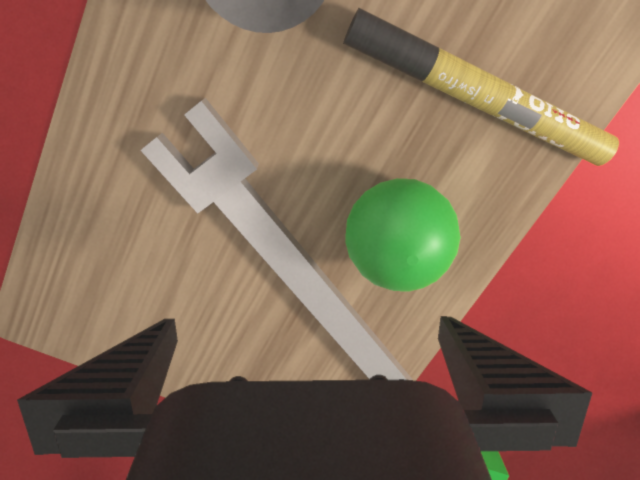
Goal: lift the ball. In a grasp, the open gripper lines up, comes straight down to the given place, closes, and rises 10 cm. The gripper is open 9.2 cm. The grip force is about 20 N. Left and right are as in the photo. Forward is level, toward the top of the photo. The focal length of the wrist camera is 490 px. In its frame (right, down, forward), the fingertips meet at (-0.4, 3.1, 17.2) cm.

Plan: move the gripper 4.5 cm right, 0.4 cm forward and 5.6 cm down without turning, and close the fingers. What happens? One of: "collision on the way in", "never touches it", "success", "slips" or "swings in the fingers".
slips

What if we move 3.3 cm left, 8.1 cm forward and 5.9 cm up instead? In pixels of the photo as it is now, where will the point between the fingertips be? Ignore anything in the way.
(113, 133)

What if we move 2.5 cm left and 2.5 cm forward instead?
(230, 266)

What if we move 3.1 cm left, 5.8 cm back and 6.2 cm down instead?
(248, 354)

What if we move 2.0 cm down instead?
(308, 298)

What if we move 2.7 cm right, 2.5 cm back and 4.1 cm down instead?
(368, 320)

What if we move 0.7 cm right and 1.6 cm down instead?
(326, 304)

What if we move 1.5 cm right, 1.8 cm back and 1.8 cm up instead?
(354, 404)
